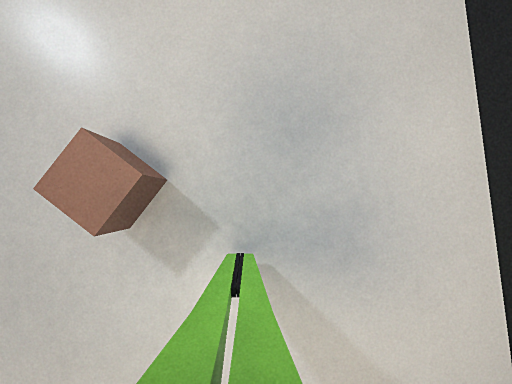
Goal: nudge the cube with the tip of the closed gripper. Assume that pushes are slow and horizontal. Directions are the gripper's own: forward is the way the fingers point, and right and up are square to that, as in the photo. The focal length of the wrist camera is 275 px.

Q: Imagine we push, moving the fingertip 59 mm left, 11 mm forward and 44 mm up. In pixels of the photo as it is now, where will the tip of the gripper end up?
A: (143, 182)

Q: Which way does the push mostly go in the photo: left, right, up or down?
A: left

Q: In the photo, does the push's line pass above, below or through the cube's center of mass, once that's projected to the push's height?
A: Above it

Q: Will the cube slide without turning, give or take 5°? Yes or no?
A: No

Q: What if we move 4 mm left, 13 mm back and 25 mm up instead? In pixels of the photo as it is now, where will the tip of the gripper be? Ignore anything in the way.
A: (231, 224)

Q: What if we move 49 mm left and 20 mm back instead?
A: (147, 273)

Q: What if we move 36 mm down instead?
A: (241, 308)
